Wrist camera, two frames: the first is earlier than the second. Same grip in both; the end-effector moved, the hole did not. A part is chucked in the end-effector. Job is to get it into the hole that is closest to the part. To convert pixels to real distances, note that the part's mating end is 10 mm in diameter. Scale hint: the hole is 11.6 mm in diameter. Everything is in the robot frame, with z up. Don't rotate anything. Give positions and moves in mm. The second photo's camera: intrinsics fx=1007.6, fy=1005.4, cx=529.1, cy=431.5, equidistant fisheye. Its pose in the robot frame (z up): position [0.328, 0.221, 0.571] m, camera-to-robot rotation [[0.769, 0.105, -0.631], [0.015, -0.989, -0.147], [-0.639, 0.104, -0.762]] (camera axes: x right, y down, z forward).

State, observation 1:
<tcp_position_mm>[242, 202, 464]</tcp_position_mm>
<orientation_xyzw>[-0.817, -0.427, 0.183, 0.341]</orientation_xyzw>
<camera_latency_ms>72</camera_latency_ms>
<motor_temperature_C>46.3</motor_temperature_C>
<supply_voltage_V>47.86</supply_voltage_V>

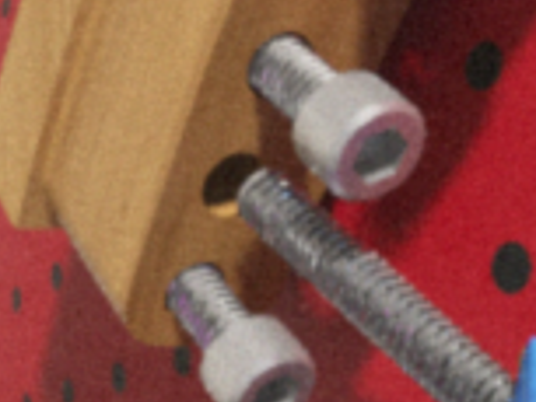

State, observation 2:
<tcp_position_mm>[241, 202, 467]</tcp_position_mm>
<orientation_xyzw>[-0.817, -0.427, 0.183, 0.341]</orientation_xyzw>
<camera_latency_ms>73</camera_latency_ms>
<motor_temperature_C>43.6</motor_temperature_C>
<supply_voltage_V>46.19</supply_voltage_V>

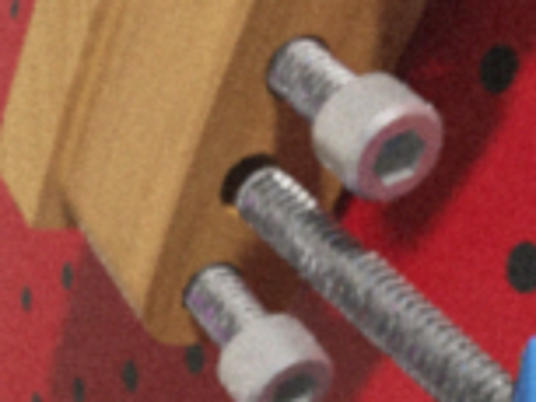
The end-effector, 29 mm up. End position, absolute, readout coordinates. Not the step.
[241, 202, 496]
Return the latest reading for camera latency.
73 ms
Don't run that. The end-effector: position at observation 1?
[242, 202, 464]
